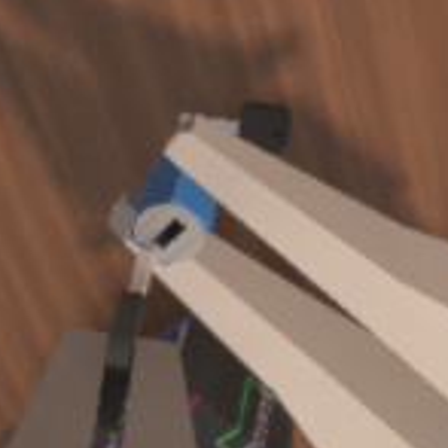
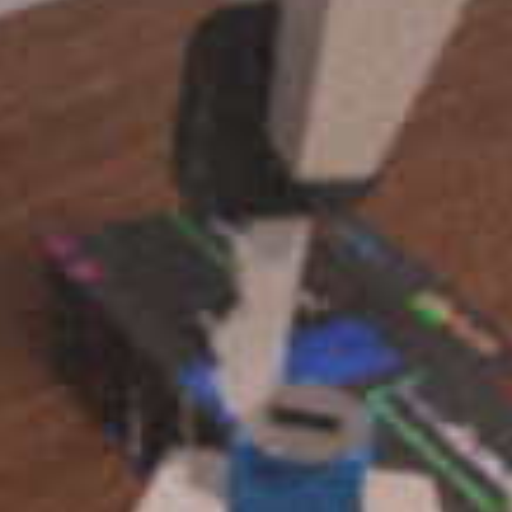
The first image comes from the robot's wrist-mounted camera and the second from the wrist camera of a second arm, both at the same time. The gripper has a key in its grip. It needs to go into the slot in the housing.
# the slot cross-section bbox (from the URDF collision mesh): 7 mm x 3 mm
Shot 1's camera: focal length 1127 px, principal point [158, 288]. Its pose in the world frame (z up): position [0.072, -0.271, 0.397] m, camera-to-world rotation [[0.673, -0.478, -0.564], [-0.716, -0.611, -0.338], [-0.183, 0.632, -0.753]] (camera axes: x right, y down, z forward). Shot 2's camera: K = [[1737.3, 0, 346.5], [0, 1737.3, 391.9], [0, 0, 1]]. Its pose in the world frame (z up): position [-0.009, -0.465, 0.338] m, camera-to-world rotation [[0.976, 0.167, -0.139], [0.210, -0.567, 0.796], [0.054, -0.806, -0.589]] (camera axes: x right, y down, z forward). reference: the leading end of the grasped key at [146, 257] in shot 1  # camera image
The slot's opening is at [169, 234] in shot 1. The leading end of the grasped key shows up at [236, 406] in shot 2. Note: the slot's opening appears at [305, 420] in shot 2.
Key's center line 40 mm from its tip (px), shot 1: [111, 394]
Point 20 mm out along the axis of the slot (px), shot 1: [150, 302]
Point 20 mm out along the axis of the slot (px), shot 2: [324, 241]
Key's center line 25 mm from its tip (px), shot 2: [276, 179]
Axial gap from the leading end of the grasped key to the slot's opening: 0.4 mm
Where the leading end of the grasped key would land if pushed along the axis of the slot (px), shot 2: [236, 410]
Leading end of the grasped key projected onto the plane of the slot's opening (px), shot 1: [146, 255]

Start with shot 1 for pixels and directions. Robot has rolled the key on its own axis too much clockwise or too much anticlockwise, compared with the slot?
anticlockwise

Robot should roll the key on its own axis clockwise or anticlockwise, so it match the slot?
clockwise

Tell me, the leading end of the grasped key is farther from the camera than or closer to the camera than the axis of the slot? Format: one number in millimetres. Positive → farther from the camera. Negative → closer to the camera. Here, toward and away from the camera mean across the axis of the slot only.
6.1

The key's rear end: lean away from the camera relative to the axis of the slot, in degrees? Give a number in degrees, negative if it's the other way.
-4

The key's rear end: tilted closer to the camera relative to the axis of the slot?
Yes
